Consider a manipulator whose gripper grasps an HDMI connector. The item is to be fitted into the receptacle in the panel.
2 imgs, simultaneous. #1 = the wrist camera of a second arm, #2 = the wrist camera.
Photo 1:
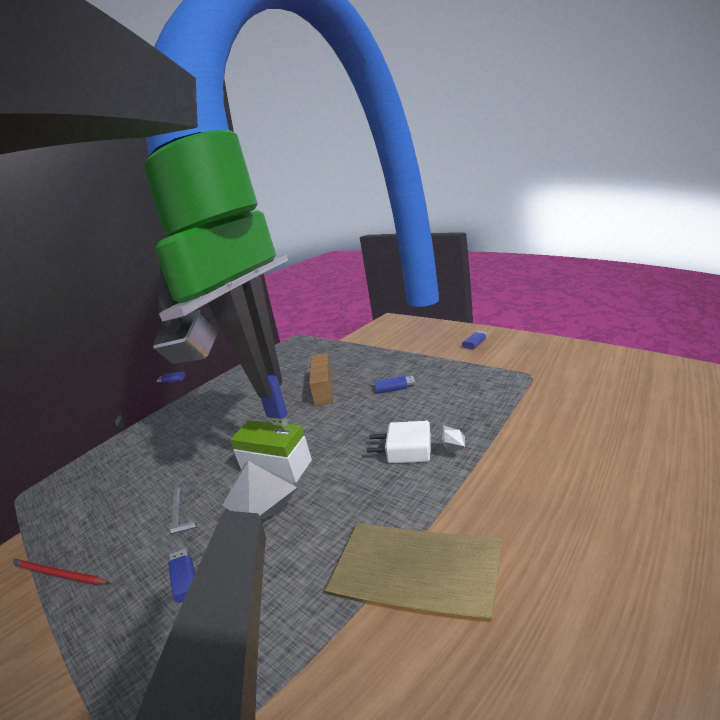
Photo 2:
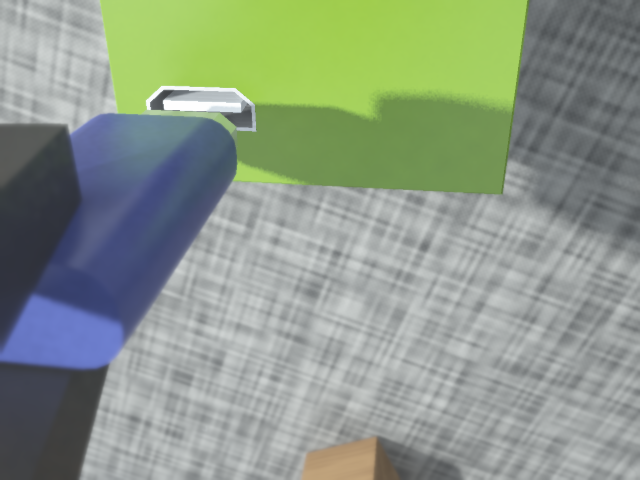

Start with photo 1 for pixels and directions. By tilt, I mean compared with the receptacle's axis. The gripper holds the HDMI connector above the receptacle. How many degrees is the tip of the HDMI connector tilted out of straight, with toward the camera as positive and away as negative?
-2°

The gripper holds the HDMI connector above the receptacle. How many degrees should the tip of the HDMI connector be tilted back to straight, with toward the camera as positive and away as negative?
+2°
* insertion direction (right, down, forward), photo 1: [0.16, 0.89, 0.42]
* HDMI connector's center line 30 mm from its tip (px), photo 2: [83, 231]

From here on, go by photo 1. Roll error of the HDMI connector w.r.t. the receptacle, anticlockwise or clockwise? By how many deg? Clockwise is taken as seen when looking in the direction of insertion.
0°
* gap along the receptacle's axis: 8 mm
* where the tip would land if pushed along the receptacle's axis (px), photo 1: [282, 431]
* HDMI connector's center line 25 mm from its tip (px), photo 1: [271, 398]
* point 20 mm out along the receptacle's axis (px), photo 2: [152, 164]
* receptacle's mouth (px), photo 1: [282, 431]
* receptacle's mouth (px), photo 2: [200, 108]

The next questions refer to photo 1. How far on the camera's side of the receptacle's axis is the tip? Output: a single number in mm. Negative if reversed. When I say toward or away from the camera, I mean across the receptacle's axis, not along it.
0

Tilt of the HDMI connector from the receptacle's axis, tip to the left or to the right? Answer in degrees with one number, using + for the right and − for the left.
0

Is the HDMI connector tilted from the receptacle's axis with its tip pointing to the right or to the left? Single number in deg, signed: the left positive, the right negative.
0
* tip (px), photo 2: [185, 127]
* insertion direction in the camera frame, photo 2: [0.13, -0.49, 0.86]
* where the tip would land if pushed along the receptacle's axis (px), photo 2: [201, 108]
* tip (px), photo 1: [279, 424]
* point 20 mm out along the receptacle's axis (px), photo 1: [276, 411]
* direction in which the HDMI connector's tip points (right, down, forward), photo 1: [0.16, 0.88, 0.45]

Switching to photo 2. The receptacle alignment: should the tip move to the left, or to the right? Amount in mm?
0 mm
